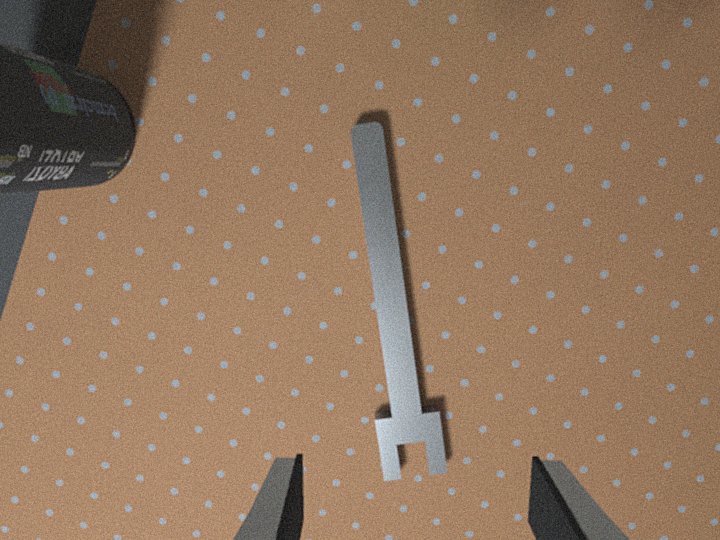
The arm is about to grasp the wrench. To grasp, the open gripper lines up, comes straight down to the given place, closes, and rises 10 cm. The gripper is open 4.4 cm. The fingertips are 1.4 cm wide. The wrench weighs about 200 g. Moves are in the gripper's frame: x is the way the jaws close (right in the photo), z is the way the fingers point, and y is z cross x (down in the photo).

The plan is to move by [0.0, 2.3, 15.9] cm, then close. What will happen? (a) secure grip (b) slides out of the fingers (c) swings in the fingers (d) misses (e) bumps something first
a

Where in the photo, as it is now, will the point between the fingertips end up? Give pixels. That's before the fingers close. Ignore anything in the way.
[386, 340]

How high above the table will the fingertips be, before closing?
0.5 cm

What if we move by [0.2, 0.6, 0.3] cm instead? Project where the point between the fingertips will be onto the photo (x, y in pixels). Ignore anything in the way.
[423, 504]

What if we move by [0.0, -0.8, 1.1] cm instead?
[411, 421]

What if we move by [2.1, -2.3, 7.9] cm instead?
[459, 284]

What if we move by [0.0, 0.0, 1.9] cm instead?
[408, 438]
